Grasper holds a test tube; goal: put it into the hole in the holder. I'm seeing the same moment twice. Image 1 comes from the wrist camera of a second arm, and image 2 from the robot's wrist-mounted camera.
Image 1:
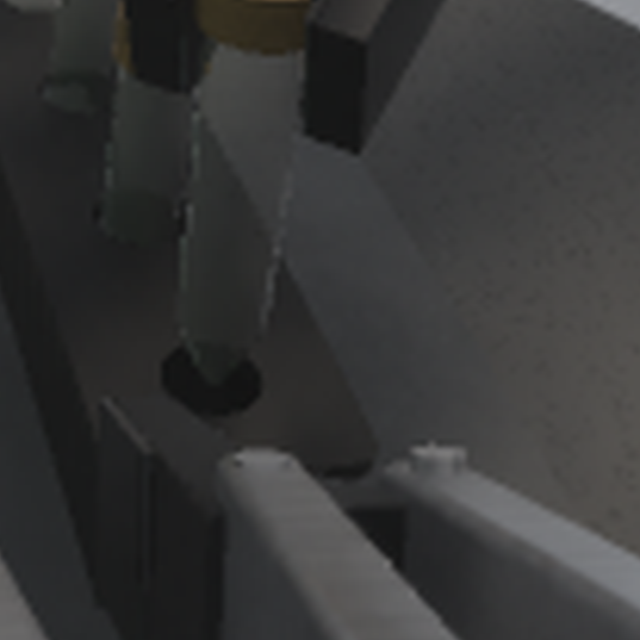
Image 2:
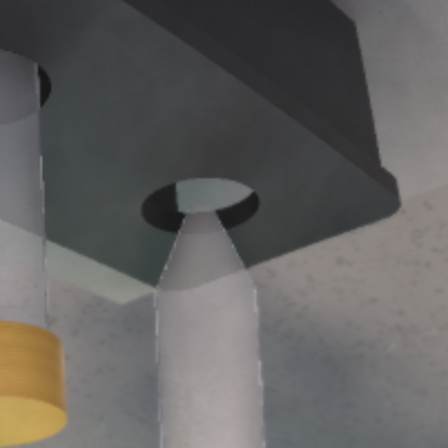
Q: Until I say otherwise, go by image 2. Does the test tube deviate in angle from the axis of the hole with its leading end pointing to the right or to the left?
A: right
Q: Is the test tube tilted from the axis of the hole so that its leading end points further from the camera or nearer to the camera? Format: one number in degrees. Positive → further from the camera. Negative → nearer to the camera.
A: -4
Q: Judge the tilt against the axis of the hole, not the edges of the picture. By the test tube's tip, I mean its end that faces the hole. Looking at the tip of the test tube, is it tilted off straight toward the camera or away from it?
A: Toward
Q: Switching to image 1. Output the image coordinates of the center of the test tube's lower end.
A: (212, 375)
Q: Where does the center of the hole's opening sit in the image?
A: (211, 378)
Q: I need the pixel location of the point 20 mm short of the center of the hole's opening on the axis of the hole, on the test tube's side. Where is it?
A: (233, 276)
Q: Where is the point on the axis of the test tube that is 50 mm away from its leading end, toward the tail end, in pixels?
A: (249, 106)
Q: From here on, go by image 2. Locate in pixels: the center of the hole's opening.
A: (200, 207)
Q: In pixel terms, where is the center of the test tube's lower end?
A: (200, 208)
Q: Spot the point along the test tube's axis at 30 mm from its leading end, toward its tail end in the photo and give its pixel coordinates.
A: (211, 424)
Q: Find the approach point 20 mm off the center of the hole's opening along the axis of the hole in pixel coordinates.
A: (213, 343)
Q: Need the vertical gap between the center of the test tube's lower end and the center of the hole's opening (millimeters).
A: 0.3 mm
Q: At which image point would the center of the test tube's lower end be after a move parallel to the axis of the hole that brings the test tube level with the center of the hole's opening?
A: (200, 206)
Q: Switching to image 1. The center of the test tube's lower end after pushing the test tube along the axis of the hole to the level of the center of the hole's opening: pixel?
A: (212, 377)
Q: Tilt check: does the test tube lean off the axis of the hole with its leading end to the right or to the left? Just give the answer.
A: right
